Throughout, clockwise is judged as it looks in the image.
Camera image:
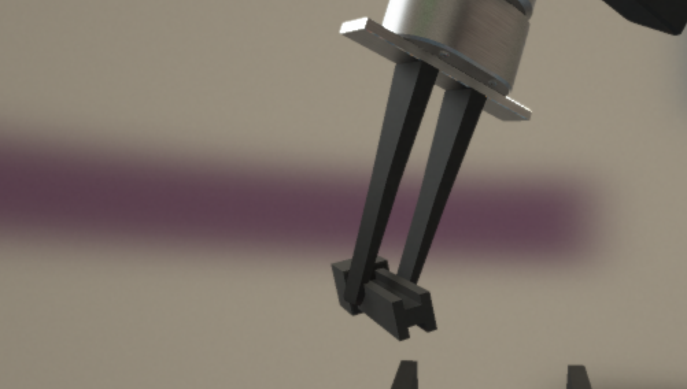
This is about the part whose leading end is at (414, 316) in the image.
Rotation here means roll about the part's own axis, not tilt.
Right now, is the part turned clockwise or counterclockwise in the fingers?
Counterclockwise
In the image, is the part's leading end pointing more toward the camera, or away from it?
Toward
